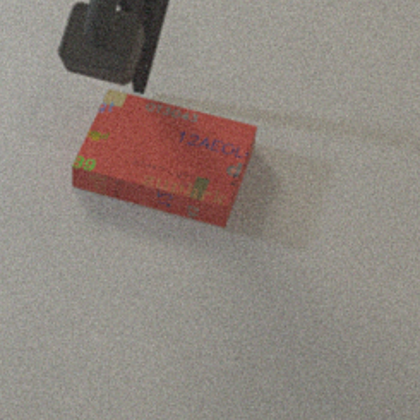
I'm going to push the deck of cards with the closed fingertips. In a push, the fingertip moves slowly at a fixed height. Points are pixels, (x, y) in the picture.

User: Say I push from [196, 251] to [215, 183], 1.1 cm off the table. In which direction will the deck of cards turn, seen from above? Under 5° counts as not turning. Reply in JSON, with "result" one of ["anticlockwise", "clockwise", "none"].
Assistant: {"result": "anticlockwise"}
